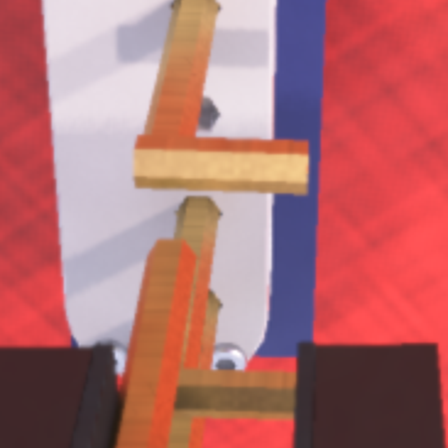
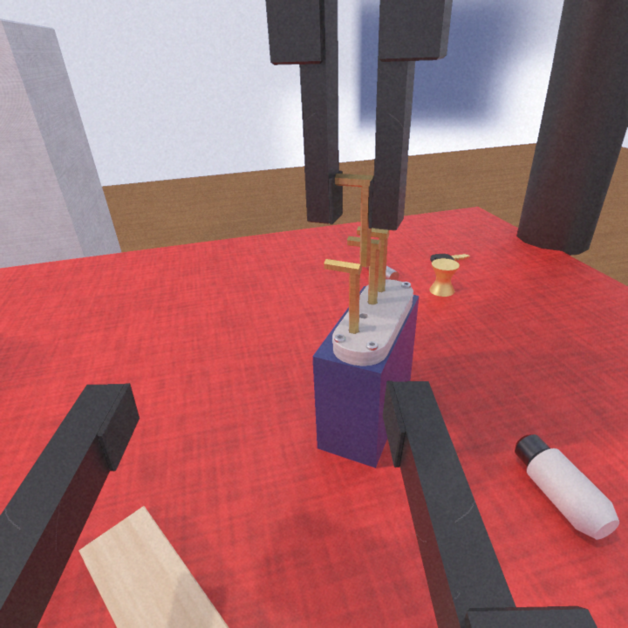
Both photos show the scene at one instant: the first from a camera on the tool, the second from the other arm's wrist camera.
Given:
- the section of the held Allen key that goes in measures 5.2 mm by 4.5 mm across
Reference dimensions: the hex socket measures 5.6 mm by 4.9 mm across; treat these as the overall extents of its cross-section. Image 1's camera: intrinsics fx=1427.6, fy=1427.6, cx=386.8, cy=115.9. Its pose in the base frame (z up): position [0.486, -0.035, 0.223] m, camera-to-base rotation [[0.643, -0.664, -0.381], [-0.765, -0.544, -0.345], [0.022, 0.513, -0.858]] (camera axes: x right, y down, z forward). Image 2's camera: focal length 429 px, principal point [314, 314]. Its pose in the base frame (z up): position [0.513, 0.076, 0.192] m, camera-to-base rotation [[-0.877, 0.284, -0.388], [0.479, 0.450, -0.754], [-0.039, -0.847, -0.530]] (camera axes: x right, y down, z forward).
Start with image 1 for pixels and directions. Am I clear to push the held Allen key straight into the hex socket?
No. Roll the held Allen key 3° clockwise, as seen from its tail end. Then slide it straight in.
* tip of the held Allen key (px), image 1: [172, 254]
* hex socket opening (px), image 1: [197, 114]
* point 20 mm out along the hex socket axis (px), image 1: [180, 208]
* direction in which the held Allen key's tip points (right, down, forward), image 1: [-0.02, -0.51, 0.86]
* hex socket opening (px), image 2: [363, 315]
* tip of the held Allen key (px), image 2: [364, 265]
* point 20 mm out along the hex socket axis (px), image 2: [364, 281]
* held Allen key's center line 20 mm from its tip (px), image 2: [366, 225]
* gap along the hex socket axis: 28.6 mm
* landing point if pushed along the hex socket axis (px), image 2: [363, 315]
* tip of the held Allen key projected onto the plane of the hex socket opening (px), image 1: [197, 114]
